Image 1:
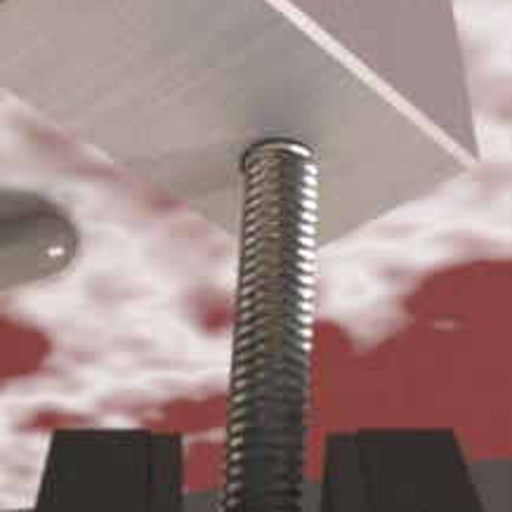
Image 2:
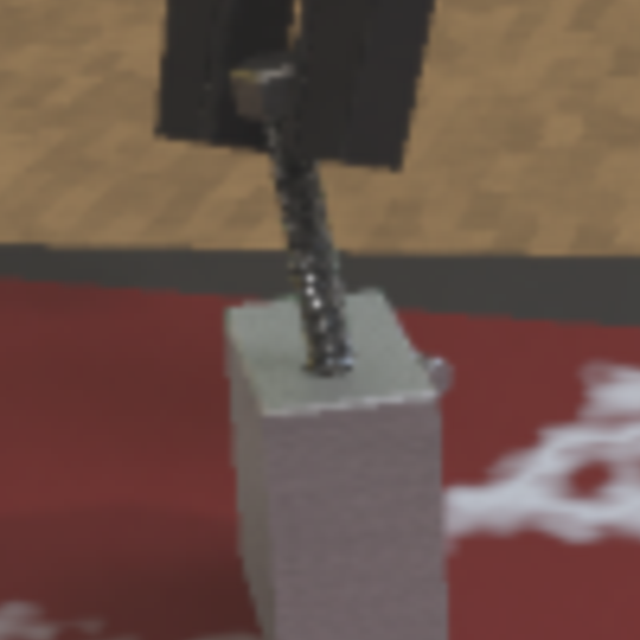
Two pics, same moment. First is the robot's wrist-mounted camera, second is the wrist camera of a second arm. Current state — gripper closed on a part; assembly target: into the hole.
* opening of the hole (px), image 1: (277, 163)
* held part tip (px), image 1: (281, 162)
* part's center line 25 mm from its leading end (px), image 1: (264, 451)
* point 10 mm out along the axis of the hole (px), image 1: (282, 263)
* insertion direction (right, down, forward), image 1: [0.00, -0.82, 0.58]
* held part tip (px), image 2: (332, 362)
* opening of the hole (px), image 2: (327, 367)
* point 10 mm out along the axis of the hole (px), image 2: (322, 290)
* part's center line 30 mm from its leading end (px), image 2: (287, 132)
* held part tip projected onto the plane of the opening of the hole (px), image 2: (332, 365)
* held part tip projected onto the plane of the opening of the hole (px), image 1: (281, 158)

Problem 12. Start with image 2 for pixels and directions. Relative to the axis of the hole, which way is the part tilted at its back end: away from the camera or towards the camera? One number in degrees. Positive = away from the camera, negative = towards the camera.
-1

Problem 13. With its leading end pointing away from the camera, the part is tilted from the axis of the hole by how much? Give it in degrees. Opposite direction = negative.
1

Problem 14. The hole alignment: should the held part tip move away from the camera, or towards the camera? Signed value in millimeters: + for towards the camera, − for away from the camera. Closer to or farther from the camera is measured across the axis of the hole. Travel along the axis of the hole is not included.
0.3

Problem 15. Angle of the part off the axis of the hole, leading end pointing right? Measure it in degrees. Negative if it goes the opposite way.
7

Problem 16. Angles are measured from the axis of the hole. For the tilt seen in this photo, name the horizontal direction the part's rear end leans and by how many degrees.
Left, 7°

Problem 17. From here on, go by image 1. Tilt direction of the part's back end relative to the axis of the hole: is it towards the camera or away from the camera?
away
